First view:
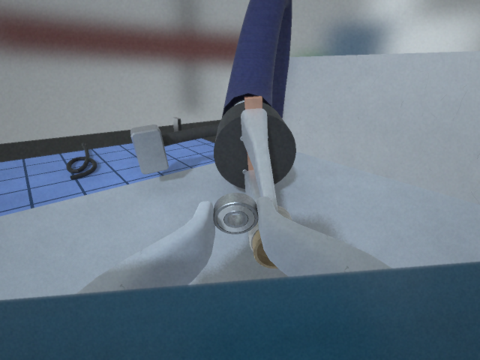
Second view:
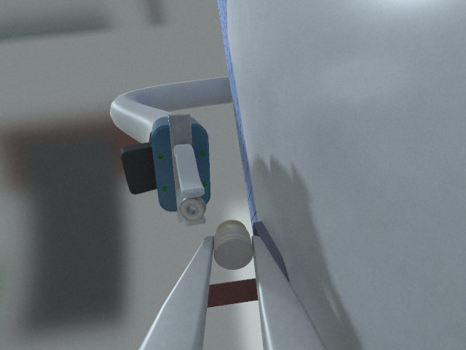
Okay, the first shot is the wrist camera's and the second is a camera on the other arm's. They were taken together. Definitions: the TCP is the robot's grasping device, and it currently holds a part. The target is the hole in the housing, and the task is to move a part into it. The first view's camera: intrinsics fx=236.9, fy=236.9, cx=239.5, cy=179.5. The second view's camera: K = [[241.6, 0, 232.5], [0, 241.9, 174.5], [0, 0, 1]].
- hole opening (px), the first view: [276, 251]
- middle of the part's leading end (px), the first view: [235, 209]
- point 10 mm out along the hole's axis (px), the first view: [279, 267]
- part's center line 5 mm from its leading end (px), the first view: [235, 217]
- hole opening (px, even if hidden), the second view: [231, 232]
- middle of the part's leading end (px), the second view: [191, 210]
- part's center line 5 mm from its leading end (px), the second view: [193, 206]
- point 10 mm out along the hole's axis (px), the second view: [230, 224]
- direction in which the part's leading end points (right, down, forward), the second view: [-0.13, 0.36, -0.92]
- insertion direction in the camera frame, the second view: [0.07, 0.38, -0.92]
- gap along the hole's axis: 3.8 mm
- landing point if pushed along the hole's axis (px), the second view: [191, 213]
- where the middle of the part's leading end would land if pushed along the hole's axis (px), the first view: [235, 204]

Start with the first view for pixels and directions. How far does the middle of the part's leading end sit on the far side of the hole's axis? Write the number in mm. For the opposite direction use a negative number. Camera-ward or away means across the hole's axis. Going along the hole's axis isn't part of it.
-28.8

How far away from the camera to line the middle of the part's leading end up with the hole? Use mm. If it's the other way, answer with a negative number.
+28.8

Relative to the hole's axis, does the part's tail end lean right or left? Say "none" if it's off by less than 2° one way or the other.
none

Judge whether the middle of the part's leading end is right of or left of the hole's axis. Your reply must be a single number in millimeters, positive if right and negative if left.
-15.6

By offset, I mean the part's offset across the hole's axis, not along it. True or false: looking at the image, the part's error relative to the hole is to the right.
False

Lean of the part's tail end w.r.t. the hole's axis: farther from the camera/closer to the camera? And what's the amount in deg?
11.9° farther

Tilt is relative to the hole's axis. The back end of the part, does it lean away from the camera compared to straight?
Yes
